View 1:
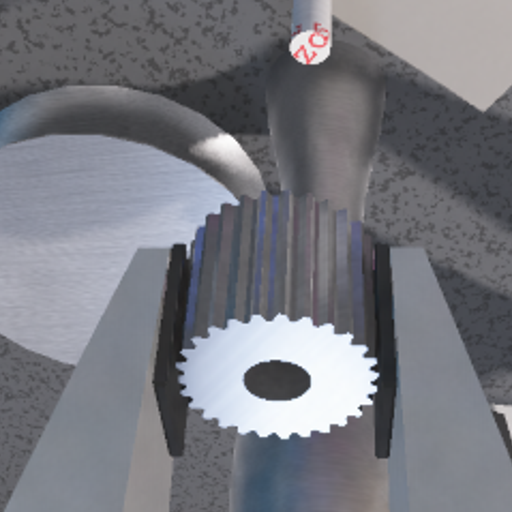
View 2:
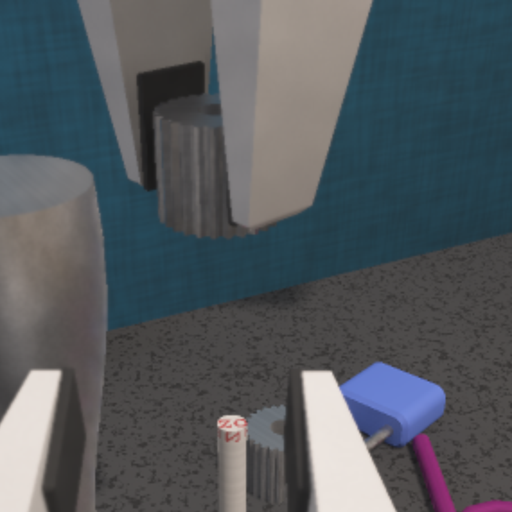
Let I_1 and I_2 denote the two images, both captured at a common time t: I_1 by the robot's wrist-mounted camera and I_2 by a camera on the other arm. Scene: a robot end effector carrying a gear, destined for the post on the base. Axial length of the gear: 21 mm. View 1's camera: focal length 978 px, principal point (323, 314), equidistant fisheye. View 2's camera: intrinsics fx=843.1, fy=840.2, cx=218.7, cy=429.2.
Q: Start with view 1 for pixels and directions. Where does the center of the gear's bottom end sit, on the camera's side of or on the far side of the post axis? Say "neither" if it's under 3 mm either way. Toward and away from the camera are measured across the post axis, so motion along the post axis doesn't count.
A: neither
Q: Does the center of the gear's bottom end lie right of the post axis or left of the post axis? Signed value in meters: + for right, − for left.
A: -0.0028
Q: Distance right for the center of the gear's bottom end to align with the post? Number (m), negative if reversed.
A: 0.0028
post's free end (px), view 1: (310, 48)
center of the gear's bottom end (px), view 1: (282, 258)
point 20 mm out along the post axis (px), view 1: (307, 115)
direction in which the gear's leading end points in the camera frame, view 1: [0.00, -0.76, 0.65]
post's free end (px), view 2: (231, 423)
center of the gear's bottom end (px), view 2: (220, 214)
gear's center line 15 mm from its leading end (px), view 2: (219, 142)
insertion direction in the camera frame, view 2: [0.01, 0.82, 0.57]
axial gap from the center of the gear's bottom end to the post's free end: 0.0520 m
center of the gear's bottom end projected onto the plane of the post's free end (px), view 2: (223, 418)
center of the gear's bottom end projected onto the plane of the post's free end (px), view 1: (294, 49)
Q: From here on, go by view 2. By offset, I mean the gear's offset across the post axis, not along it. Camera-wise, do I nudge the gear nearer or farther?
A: nearer
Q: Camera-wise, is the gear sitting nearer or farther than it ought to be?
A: farther
